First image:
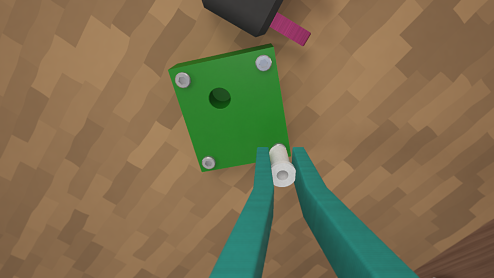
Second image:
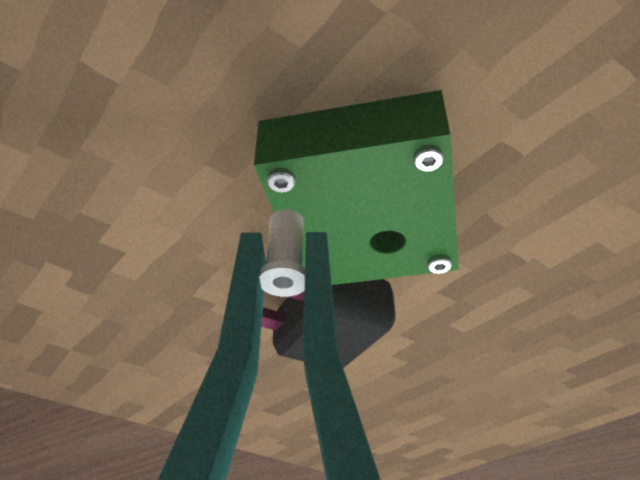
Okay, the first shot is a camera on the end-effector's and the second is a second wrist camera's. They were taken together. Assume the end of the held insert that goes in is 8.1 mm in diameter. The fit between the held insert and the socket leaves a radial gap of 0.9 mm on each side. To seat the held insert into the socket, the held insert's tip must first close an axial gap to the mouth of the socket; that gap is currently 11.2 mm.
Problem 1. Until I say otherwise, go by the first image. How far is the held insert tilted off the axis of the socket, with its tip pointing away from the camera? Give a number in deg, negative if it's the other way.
0
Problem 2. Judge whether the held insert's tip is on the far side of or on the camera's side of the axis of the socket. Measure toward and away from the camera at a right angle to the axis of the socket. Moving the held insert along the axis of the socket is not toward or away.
far side
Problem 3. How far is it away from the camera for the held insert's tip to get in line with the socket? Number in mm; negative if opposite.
-22.1
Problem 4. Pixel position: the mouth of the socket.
[219, 98]
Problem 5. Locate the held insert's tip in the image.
[278, 153]
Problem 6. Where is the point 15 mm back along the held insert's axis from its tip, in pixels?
[281, 171]
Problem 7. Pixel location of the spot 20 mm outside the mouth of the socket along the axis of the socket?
[214, 113]
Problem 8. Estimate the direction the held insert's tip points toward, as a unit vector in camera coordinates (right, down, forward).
[0.00, -0.42, 0.91]
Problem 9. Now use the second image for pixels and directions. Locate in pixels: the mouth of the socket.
[387, 242]
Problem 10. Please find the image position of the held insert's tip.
[286, 220]
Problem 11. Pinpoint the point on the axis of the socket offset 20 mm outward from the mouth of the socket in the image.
[392, 302]
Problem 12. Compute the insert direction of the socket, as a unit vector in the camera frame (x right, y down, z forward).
[0.01, -0.78, 0.63]
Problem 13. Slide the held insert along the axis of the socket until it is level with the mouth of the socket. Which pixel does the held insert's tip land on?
[288, 187]
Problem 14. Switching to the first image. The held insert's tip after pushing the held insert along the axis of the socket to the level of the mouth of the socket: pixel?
[275, 142]
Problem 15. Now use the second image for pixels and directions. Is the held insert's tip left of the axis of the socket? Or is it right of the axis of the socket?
left
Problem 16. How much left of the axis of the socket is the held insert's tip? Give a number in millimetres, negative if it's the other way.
26.0
